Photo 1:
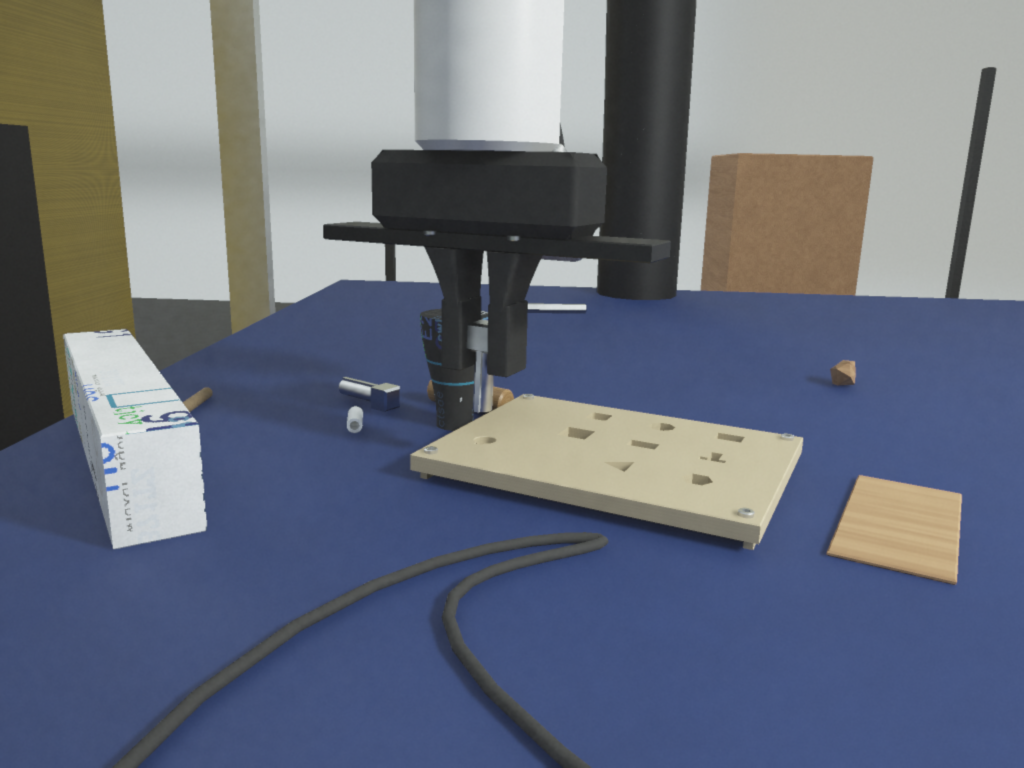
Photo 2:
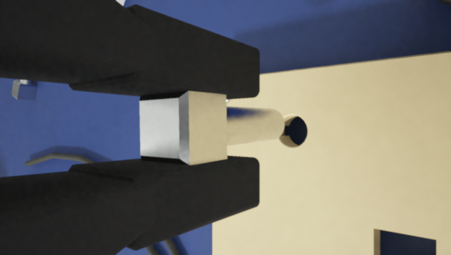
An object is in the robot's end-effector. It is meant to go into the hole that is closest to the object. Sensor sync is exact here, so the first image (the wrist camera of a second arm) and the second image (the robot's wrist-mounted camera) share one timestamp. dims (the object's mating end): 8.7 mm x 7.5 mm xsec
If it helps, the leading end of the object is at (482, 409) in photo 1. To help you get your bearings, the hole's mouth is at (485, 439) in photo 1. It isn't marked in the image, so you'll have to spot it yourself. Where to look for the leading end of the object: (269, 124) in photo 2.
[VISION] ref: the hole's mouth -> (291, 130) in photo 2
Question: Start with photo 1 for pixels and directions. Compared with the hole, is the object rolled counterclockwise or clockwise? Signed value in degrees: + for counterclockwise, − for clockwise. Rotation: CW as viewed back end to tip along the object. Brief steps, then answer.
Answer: Across its tip, its midline runs from (473, 407) to (490, 410)
Matched to the hole, that would run from (473, 407) to (490, 410)
So it's rolled about 0°
Final answer: 0

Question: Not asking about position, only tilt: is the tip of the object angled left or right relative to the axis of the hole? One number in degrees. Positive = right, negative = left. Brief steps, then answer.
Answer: Tip at (482, 409)
30 mm back along its center line: (486, 333)
If it were straight, that would be at (483, 333)
The difference has a component of 2.7 px right
At about 2.64 px/mm, that's 2.7 / 2.64 = 1.0 mm
Its back end leans asin(1.0 / 30) = 2° that way, so its tip points left
Final answer: -2

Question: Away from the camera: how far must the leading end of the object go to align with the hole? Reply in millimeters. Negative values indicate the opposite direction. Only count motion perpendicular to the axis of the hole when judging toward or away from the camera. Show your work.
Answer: Photo 1: tip at (482, 409), hole at (485, 439)
Photo 2: tip at (269, 124), hole at (291, 130)
Let g be the gap along the axis, d the offset away from photo 1's camera, and s the offset to the right in photo 1
s ≈ -1.3 mm
In photo 1 it looks 11.9 mm out along the axis: 0.95 g + 0.32 d = 11.9
In photo 2 it looks 5.0 mm out along the axis: 0.44 g - 0.8 d - 0.4 s = 5.0
Solving: g = 12.2 mm, d = 1.1 mm
Final answer: -1.1

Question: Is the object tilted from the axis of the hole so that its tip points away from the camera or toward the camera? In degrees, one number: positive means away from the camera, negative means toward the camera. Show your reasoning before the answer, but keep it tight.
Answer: If it were straight, the object would be seen about 73° from end-on
It's seen about 74° from end-on
Its back end leans 74 - 73 = 1° away from the camera, so its tip points toward the camera
Final answer: -1

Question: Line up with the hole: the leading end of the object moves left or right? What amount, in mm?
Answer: 1.3 mm right
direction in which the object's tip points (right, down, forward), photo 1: [-0.06, 0.97, 0.25]
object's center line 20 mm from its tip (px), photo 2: (217, 126)
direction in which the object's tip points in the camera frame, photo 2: [0.60, -0.02, 0.80]
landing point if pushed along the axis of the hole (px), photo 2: (293, 124)
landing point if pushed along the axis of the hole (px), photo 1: (481, 438)
